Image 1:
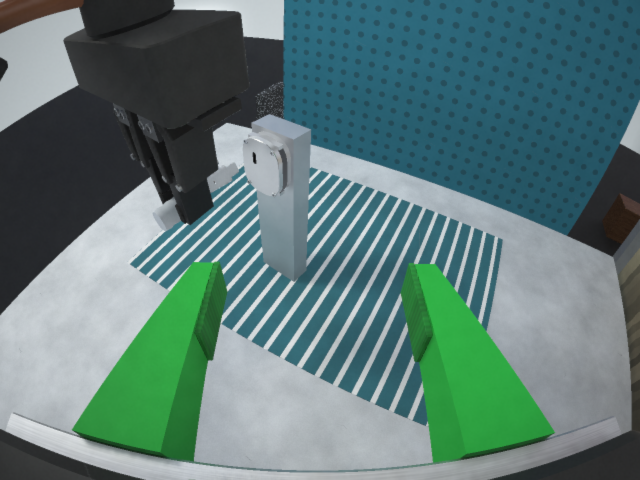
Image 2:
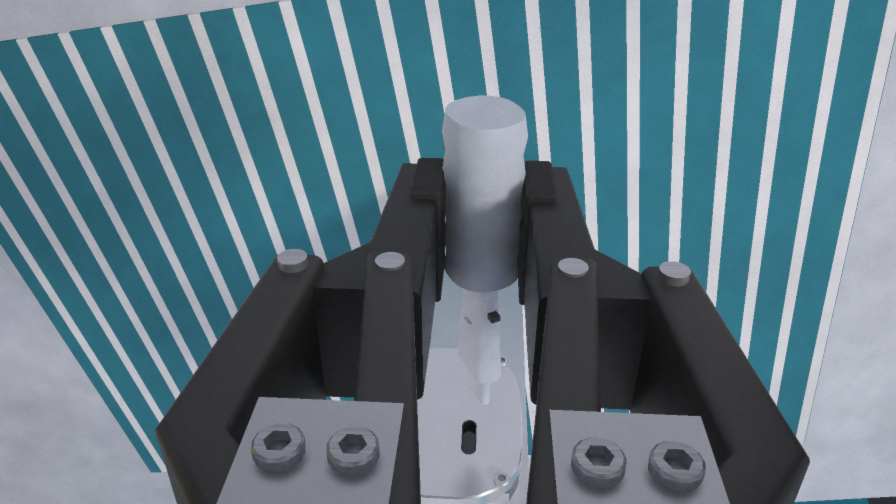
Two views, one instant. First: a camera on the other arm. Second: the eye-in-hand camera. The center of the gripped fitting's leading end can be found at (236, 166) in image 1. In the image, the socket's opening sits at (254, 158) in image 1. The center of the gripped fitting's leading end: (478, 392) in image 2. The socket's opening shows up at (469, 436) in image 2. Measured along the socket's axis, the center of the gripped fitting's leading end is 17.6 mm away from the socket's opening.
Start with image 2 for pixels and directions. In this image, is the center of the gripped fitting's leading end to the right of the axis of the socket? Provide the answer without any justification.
yes
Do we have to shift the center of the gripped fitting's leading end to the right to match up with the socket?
no
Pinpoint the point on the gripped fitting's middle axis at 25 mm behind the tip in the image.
(480, 313)
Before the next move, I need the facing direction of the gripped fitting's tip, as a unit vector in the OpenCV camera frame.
[0.01, 0.83, 0.56]
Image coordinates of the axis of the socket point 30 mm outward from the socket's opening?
(470, 355)
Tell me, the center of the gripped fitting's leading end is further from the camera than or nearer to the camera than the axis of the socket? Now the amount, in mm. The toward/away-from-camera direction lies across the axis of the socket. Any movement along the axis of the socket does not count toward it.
0.3 mm nearer
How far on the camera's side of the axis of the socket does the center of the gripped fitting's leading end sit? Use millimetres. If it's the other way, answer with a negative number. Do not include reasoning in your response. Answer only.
+0.3
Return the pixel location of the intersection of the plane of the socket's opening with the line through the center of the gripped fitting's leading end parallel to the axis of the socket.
(476, 438)
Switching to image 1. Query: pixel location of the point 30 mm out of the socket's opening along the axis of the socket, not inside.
(226, 175)
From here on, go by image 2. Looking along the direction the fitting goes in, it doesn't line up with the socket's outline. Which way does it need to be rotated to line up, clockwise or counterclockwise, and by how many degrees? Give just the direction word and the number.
clockwise 29
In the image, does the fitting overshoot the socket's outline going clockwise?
No.
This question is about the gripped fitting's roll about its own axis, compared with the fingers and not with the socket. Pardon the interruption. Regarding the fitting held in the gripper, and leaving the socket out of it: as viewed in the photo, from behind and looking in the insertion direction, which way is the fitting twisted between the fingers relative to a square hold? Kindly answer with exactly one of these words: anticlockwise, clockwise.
anticlockwise
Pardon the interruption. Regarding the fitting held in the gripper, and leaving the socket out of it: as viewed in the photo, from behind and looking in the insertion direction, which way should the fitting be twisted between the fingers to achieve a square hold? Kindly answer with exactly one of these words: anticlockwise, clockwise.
clockwise
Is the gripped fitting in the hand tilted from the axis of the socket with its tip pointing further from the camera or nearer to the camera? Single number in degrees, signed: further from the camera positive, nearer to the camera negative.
-3
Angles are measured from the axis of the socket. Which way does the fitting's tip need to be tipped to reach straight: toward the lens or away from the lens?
Away from the lens, by 3°.
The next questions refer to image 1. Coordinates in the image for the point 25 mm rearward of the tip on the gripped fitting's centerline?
(211, 183)
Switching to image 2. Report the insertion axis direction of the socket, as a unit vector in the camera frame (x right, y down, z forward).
[0.01, 0.79, 0.61]
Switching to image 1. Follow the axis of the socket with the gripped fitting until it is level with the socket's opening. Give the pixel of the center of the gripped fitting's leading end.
(252, 157)
